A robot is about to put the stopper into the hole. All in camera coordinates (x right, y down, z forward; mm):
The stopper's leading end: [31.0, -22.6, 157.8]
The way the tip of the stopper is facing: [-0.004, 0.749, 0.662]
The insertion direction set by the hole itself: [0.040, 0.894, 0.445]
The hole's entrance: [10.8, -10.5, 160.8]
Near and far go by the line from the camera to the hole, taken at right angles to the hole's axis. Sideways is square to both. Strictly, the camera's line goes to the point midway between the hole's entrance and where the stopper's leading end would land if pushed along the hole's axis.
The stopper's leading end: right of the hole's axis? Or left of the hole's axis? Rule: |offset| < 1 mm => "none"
Right
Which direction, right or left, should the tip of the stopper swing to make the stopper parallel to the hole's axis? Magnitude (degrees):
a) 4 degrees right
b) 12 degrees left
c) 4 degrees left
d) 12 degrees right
a
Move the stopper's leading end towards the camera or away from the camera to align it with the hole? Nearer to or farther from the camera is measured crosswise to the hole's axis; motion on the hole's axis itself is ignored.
Towards
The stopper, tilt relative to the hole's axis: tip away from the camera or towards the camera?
Away
